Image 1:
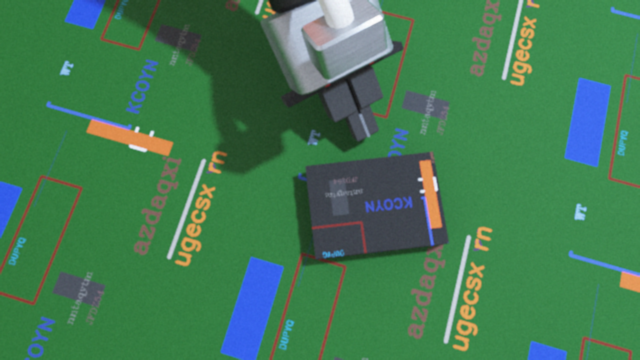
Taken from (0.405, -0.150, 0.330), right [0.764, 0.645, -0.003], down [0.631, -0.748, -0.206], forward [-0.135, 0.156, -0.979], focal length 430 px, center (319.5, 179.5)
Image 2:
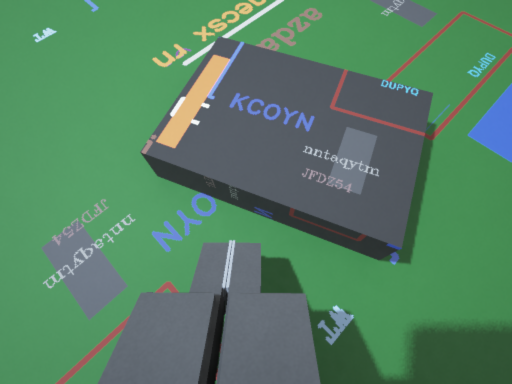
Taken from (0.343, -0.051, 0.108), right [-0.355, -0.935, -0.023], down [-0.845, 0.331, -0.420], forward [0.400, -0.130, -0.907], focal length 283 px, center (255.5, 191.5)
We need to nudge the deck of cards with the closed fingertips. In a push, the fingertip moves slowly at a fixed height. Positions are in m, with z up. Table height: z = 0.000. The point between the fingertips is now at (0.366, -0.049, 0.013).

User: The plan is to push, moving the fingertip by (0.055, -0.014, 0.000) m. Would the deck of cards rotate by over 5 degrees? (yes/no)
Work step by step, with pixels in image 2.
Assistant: The push goes from (233, 253) to (223, 119).
In image 2, it goes mostly up.
The center of mass is at (290, 136). Projected to the push's height, it's at (291, 130).
The push's line passes left of the center of mass.
Pushing up, left of the center of mass, turns it clockwise.
Answer: yes
